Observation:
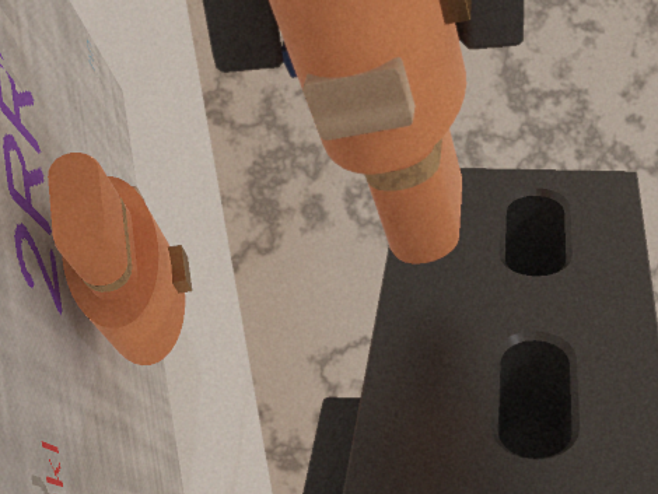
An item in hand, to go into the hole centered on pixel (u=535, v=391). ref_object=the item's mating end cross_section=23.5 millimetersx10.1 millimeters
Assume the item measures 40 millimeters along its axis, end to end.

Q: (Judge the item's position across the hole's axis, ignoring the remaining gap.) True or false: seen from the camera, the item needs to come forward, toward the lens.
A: True

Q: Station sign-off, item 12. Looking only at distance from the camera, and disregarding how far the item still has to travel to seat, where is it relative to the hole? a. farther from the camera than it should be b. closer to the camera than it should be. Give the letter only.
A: a

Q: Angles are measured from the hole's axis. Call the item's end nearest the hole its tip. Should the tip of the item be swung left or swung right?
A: It should be swung left.

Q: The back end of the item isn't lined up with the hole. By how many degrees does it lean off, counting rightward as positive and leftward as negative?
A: -11°

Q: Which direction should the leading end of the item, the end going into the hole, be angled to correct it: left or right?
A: left

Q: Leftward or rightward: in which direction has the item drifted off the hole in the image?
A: Leftward

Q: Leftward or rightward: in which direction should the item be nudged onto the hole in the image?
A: Rightward
